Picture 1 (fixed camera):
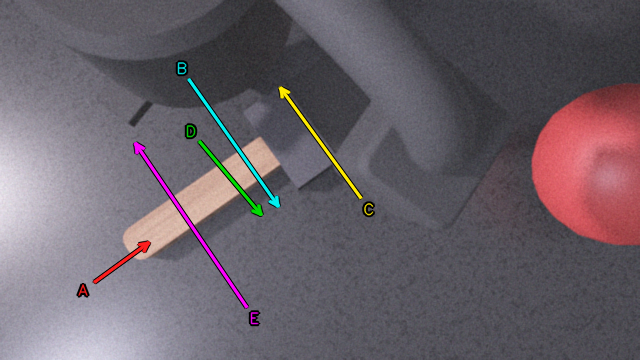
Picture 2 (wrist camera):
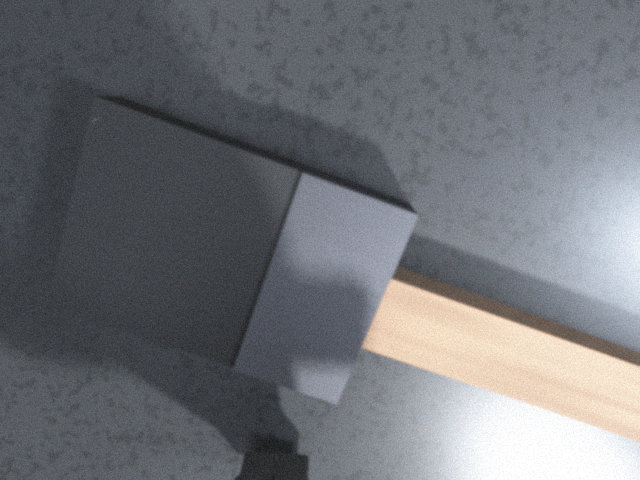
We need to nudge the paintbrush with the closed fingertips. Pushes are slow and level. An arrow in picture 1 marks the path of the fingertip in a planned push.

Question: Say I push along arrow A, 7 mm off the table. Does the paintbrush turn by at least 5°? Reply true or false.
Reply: false
